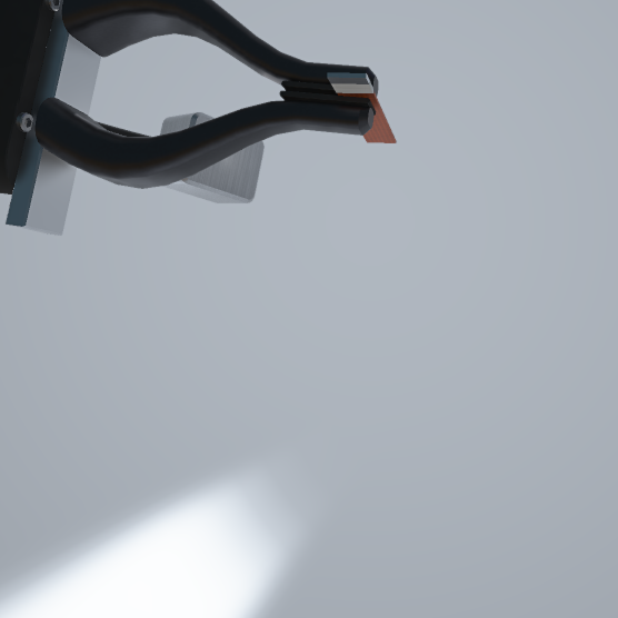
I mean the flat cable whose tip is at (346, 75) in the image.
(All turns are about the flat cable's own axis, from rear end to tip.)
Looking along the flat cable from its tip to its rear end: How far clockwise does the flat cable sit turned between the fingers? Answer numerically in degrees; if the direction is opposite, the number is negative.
-4
